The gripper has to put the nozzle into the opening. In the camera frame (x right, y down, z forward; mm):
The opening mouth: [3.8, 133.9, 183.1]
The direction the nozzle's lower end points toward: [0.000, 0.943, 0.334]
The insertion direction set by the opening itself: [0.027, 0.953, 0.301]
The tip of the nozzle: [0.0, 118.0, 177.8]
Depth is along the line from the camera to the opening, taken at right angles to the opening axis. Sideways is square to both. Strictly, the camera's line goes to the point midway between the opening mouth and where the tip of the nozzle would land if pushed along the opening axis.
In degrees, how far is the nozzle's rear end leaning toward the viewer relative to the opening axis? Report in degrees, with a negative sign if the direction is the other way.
+2
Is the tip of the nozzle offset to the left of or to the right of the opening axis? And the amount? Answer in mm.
left, 3.4 mm
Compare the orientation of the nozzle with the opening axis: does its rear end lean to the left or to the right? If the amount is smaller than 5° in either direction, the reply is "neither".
neither
